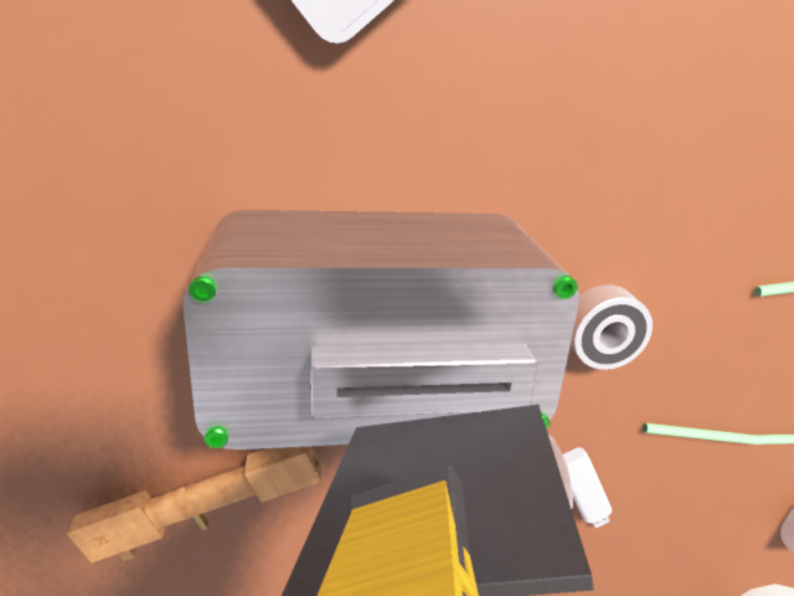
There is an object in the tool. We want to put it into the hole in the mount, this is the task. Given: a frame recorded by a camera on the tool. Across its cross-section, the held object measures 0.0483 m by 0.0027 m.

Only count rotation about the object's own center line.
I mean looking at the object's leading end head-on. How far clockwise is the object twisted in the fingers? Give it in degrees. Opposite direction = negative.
-14
